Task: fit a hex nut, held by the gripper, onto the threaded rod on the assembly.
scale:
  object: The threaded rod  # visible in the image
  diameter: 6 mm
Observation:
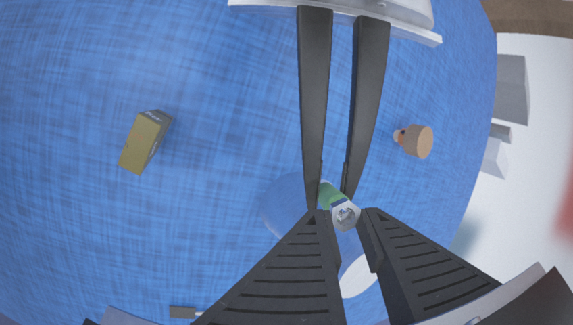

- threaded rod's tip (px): (348, 219)
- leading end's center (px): (342, 212)
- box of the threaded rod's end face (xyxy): [340, 211, 356, 226]
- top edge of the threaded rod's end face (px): (348, 211)
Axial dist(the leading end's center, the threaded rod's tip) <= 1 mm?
yes
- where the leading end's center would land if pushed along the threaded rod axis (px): (341, 212)
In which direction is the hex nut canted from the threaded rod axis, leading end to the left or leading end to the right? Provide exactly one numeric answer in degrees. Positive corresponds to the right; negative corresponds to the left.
0
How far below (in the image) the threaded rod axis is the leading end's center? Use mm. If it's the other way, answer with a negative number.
-2.7
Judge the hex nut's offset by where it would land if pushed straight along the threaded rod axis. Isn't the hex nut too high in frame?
Yes
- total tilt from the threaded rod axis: 0°
